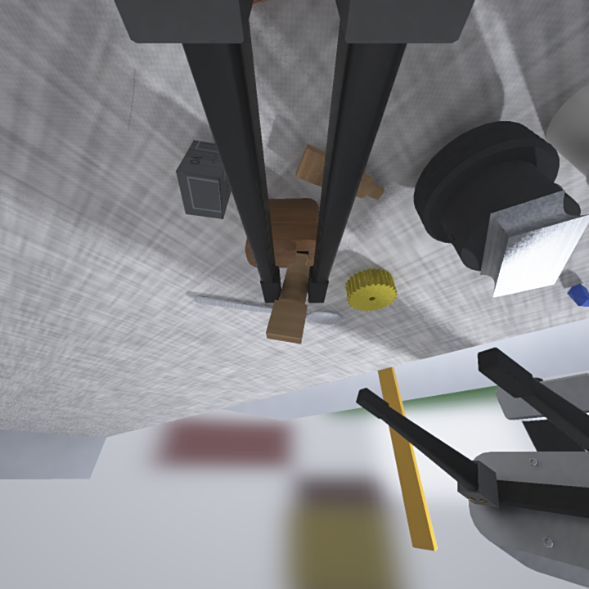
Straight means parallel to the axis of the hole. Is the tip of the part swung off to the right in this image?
Yes.
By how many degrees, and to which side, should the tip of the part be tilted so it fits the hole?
10° to the left
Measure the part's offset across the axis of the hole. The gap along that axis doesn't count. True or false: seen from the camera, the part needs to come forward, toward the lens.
False
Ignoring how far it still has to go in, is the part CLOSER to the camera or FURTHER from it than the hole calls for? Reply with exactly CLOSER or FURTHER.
CLOSER
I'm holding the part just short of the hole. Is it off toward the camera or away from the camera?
It's off toward the camera.
